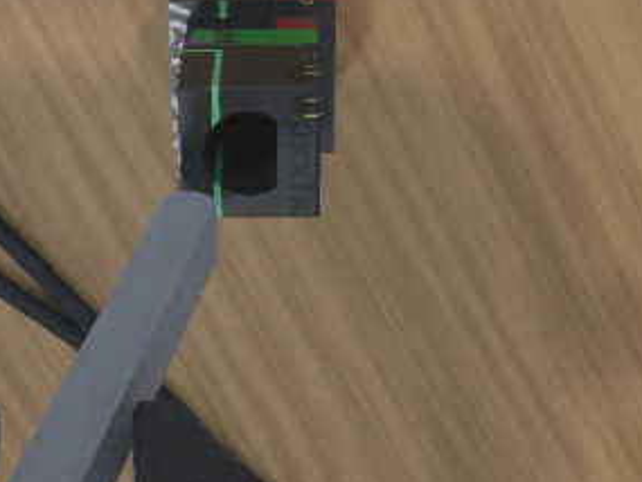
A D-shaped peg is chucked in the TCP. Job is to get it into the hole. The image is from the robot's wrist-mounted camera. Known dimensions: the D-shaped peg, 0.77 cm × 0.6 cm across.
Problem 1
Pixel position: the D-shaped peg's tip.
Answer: (194, 227)
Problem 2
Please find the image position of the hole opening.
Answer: (248, 153)
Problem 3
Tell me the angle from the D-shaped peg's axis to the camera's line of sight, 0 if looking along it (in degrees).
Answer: 34
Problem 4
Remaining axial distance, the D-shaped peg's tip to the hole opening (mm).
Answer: 8.4 mm
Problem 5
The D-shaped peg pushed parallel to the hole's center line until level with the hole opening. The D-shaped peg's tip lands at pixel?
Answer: (198, 191)
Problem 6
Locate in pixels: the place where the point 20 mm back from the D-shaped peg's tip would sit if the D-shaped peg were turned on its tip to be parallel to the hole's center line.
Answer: (180, 333)
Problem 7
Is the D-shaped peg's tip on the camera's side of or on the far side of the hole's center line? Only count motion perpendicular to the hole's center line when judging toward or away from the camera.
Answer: Far side
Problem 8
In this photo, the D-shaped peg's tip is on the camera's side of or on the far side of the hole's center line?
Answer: Far side
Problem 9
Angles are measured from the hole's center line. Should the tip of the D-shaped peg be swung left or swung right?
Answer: It should be swung left.
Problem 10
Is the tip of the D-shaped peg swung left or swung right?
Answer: It's swung right.
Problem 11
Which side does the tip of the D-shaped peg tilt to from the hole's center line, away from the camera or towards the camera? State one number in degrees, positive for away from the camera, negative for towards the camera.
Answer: -7
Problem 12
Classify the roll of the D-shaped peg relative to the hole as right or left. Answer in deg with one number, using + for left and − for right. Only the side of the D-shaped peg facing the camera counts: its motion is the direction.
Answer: -2
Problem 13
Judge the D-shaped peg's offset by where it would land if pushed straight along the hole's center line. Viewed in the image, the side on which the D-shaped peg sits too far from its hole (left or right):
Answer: Left
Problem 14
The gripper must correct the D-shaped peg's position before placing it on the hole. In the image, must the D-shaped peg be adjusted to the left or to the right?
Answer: To the right
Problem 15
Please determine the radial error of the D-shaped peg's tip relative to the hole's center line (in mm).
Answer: 6.2
